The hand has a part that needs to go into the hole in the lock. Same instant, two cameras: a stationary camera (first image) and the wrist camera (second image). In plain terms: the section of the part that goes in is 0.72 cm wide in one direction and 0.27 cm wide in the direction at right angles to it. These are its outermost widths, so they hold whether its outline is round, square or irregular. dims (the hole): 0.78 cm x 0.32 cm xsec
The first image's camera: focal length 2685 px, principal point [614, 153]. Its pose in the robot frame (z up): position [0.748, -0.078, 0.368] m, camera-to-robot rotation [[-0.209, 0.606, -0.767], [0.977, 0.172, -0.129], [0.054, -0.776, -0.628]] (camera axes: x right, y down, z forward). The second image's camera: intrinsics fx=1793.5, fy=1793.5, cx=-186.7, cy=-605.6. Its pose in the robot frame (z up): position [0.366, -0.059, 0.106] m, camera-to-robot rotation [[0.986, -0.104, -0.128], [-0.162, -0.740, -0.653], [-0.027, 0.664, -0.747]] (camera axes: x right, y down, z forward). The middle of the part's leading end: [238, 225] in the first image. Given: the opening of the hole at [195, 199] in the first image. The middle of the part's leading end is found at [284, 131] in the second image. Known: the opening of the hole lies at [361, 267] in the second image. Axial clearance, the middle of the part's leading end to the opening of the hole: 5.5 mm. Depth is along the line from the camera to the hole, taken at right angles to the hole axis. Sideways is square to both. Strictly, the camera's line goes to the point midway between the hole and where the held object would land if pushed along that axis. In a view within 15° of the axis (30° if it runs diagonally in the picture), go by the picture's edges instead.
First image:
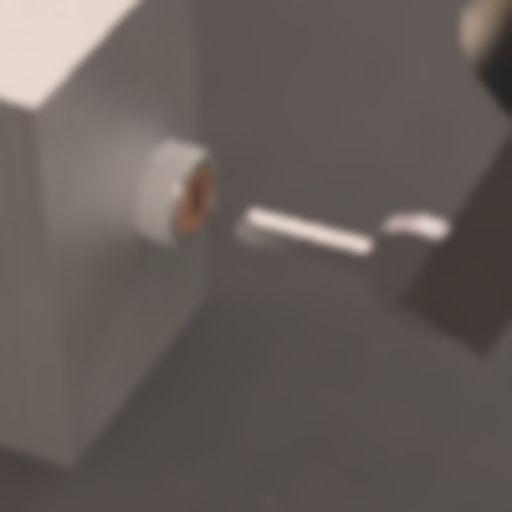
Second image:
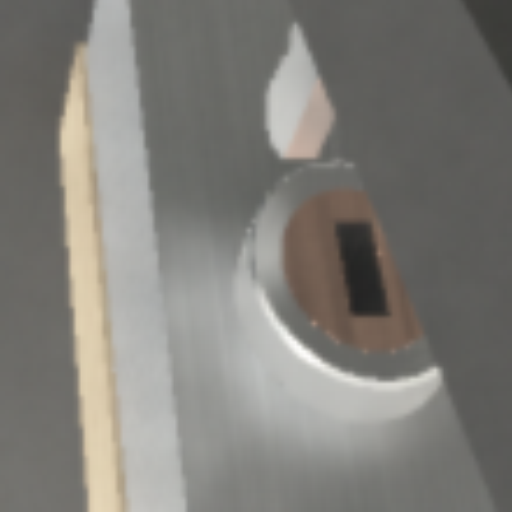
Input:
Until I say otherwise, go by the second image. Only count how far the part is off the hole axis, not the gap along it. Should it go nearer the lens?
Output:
Yes
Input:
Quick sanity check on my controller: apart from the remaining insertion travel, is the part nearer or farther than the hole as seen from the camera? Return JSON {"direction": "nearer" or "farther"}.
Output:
{"direction": "farther"}
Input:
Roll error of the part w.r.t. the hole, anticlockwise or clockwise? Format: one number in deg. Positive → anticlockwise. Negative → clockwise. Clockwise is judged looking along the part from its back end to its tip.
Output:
2
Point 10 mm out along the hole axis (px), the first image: [243, 214]
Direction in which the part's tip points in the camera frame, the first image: [-0.93, -0.23, 0.28]
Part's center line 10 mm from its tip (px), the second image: [307, 78]
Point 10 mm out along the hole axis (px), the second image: [386, 214]
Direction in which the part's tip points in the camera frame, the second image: [0.00, 0.72, 0.70]
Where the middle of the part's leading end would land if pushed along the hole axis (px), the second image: [273, 161]
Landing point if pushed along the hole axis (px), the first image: [212, 217]
